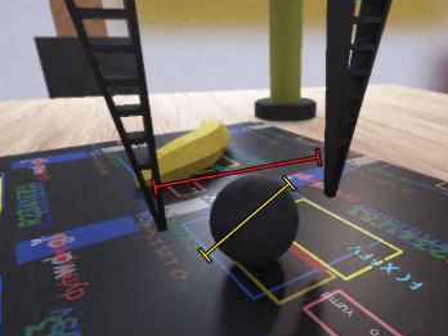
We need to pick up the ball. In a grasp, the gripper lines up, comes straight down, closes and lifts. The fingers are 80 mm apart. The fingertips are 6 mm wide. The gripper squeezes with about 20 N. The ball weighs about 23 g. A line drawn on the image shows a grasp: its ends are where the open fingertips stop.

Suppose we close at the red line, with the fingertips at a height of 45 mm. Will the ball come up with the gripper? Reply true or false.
false
